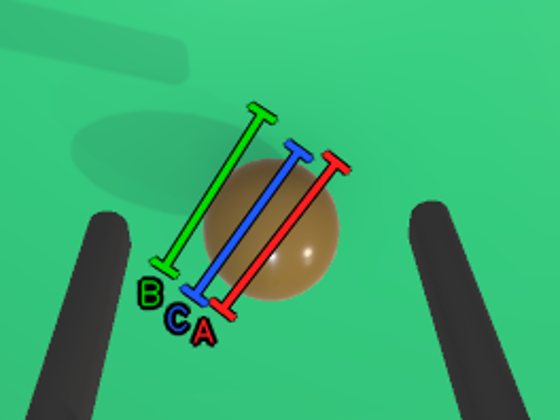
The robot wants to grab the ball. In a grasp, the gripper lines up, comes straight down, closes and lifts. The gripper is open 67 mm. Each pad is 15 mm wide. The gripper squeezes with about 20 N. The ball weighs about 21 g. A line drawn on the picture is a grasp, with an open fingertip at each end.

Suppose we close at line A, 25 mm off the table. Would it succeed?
Yes.
